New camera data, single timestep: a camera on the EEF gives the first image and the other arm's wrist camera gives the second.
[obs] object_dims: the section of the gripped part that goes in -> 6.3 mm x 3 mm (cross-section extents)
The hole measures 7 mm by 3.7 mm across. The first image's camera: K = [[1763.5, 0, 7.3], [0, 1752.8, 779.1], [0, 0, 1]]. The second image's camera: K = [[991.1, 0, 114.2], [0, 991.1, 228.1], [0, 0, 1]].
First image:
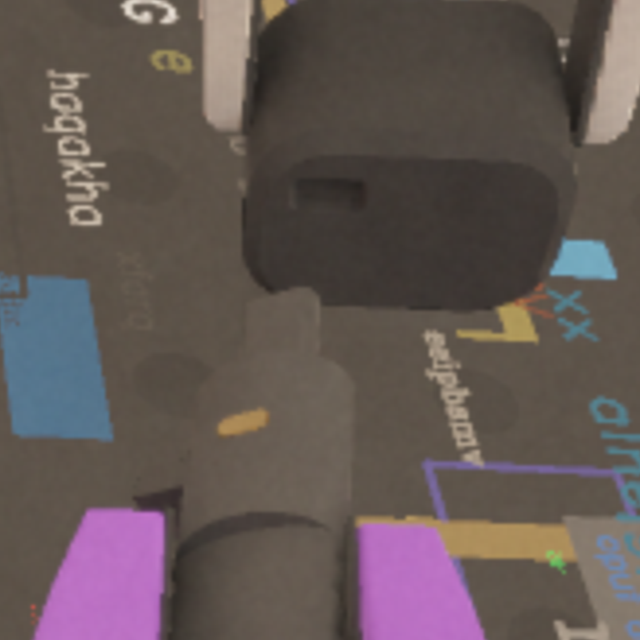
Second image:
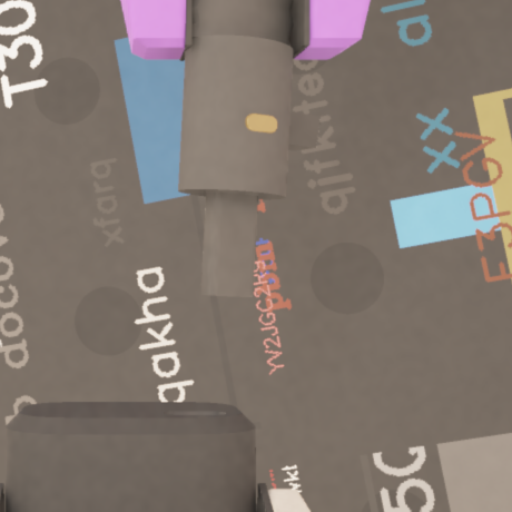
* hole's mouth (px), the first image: (328, 195)
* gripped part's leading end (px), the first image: (282, 305)
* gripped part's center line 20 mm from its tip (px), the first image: (267, 474)
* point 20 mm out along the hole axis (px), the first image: (330, 355)
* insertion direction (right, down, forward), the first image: [0.09, -0.84, 0.54]
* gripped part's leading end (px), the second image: (227, 296)
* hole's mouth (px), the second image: (195, 413)
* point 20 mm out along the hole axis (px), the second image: (194, 238)
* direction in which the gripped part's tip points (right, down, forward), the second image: [-0.06, 1.00, -0.04]
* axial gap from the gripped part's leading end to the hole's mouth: 13 mm
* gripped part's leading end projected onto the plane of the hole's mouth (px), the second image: (227, 412)
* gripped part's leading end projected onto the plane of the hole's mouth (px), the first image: (283, 202)

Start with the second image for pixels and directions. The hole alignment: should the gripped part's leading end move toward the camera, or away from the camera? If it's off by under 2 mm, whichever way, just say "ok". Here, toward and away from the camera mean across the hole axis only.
ok

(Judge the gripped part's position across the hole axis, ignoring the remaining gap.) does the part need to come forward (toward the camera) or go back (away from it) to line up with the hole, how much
forward, 1 mm

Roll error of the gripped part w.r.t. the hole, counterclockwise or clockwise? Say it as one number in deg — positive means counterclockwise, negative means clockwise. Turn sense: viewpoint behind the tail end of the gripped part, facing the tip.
26.2

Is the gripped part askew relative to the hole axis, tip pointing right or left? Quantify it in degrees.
3.3° left

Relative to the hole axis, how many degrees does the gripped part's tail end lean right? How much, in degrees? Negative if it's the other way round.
3.3

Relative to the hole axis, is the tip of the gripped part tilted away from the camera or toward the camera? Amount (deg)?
1.2° away

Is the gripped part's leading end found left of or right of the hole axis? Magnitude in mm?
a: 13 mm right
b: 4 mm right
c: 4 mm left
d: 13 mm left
b

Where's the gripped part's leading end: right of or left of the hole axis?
right
